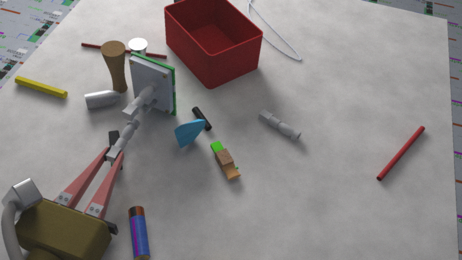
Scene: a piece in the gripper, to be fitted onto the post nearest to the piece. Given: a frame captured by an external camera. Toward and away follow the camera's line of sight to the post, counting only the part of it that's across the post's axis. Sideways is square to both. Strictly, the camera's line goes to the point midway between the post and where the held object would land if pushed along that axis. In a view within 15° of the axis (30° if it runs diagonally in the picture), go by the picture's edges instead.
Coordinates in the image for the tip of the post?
(144, 113)
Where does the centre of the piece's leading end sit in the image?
(134, 121)
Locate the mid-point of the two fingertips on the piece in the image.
(115, 151)
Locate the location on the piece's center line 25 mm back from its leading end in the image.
(127, 134)
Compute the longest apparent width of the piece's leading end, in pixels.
11
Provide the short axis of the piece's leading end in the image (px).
6
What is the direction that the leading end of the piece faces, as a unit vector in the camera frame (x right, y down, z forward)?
[0.33, -0.74, 0.58]
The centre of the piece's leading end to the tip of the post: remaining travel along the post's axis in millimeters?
20.5 mm
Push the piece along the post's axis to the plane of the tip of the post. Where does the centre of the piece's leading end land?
(142, 112)
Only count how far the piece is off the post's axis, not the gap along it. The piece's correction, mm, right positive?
3.3 mm
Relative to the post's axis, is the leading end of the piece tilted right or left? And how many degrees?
7° left
